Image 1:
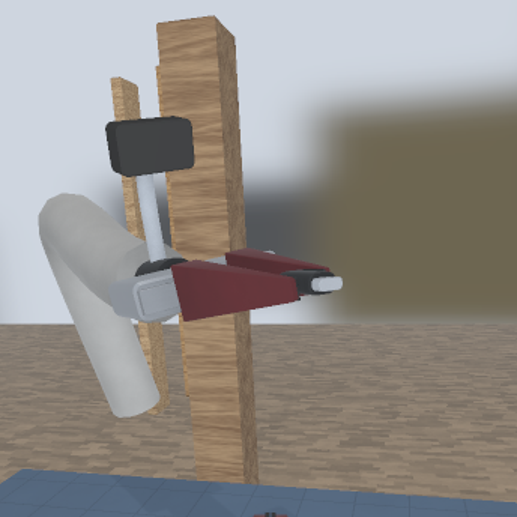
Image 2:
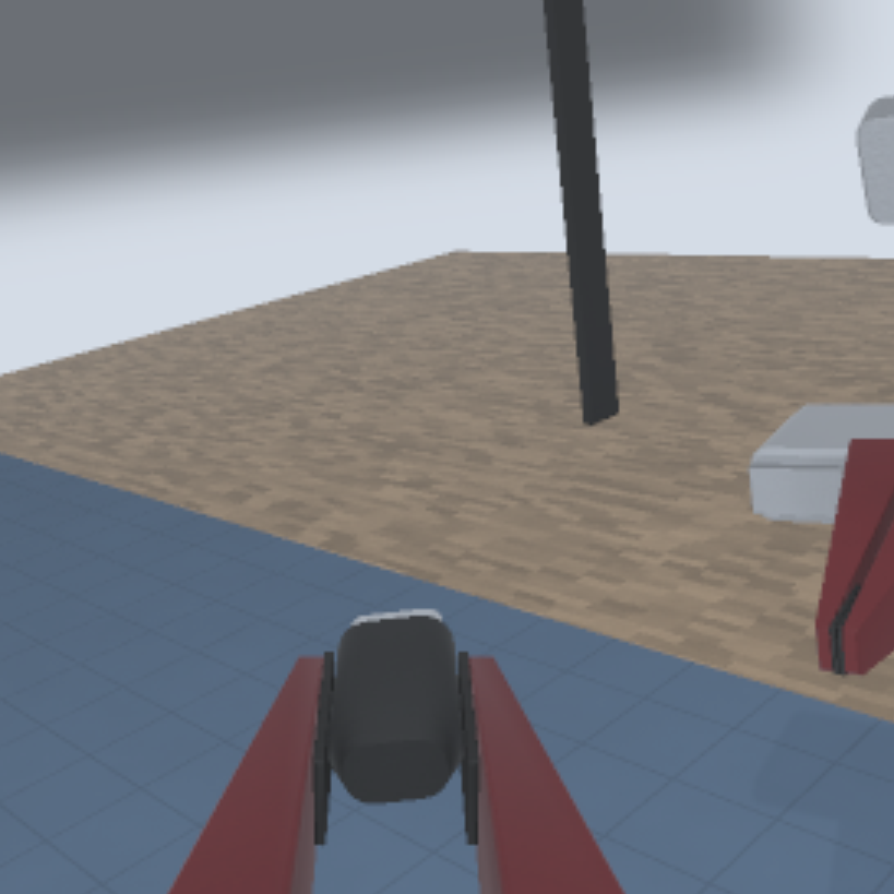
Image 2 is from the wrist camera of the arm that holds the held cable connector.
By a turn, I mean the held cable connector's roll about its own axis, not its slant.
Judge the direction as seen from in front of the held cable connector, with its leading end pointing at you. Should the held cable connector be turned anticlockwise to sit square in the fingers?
yes
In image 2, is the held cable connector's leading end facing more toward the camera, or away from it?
away
